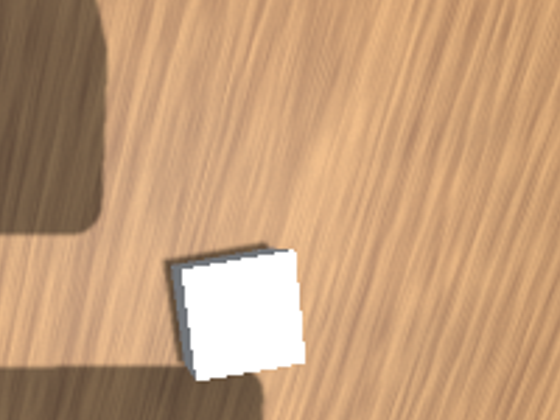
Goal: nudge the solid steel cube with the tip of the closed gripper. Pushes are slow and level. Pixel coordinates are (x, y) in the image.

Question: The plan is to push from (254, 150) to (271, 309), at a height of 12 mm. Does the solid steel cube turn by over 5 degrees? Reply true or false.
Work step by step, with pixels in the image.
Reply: In the image, it goes mostly down.
The center of mass is at (235, 311).
The push's line passes right of the center of mass.
Pushing down, right of the center of mass, turns it clockwise.
Answer: true
